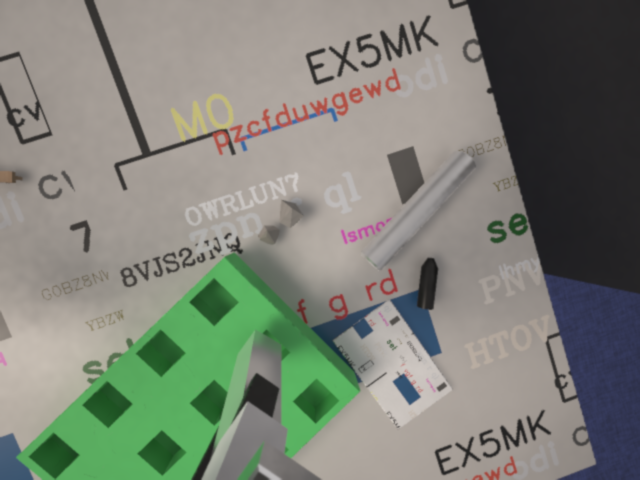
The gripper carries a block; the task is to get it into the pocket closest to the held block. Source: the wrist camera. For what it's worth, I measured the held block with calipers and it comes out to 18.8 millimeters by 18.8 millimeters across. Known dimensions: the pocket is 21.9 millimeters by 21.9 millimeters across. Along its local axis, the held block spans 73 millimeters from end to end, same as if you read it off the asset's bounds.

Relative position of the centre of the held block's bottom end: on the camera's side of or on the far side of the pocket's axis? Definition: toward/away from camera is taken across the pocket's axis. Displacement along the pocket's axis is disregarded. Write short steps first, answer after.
Leading end at (259, 348), pocket at (266, 352)
Gap along the axis ≈ 8.6 mm
Pushed straight in, it lands at (261, 342)
Its miss has a component of 8.5 px towards the camera
Scale that way ≈ 1.53 px/mm
Offset = 8.5 / 1.53 = 5.6 mm
=> Camera's side

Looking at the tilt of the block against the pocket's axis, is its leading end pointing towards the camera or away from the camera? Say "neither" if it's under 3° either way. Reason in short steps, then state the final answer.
Leading end at (259, 348)
20 mm back along its center line: (257, 368)
If it were straight, that would be at (254, 364)
The difference has a component of 3.1 px away from the camera
At about 1.8 px/mm, that's 3.1 / 1.8 = 1.7 mm
Its tail end leans asin(1.7 / 20) = 5° that way, so its leading end points towards the camera
=> Towards

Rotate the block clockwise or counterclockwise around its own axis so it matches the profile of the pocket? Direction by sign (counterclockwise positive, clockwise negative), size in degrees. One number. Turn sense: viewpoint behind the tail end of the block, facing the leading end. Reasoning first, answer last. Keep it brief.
Across its leading end, its midline runs from (247, 341) to (271, 355)
Matched to the pocket, that would run from (249, 339) to (269, 357)
So it's rolled about 11° counterclockwise
=> -11

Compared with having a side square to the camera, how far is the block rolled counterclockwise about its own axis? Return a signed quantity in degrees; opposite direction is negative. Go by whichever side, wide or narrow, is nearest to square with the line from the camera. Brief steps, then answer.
Across its leading end, its midline runs from (247, 341) to (271, 355)
Square to the camera, that would run from (245, 347) to (273, 349)
So it's rolled about 27° clockwise
=> -27
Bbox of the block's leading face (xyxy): [239, 330, 279, 366]
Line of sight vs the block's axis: 30°
